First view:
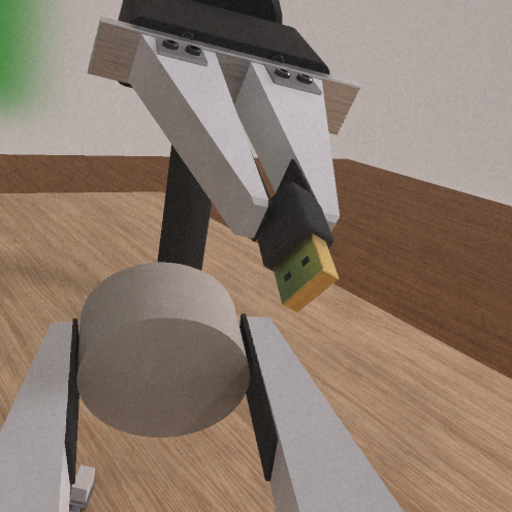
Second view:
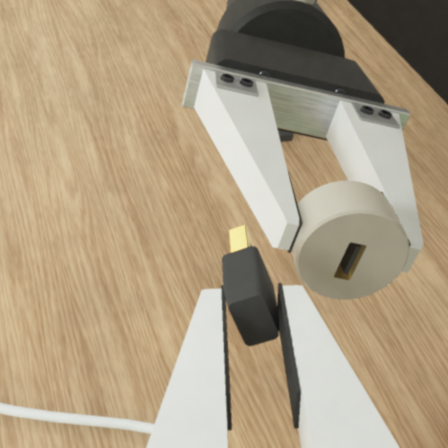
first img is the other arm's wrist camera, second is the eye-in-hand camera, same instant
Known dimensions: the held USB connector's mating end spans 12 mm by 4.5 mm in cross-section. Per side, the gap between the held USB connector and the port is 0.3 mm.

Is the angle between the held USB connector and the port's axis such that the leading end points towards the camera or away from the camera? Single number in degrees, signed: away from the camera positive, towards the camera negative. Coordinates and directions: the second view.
4

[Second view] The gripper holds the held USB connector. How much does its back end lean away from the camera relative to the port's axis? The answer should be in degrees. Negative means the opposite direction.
-4

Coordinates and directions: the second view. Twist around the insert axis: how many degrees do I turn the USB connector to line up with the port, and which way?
35°, clockwise

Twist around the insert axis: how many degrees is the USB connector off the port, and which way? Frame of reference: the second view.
35°, counterclockwise

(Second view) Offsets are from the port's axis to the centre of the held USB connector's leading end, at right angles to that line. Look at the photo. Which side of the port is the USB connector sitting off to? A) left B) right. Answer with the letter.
A

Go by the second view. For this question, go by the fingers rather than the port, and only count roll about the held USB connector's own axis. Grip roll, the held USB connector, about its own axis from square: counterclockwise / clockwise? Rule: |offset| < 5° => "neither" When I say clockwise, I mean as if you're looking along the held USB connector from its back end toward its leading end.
counterclockwise

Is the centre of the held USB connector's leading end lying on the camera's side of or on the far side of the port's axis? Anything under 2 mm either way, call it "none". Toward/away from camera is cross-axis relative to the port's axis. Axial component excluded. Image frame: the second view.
camera's side
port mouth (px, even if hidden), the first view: (158, 326)
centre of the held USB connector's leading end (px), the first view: (310, 292)
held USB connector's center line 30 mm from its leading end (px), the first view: (283, 205)
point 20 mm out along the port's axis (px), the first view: (153, 266)
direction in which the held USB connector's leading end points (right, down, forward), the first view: [-0.05, 0.64, -0.77]
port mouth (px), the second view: (349, 261)
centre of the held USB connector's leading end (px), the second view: (245, 245)
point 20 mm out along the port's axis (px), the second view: (368, 311)
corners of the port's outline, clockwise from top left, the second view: (349, 242), (367, 245), (349, 280), (333, 277)
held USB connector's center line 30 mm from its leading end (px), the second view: (253, 321)
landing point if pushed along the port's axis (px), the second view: (243, 232)
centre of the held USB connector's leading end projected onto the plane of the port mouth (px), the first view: (317, 311)

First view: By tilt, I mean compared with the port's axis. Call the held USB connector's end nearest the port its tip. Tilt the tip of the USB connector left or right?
Right

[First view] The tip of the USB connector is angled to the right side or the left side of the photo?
It is angled to the left side.
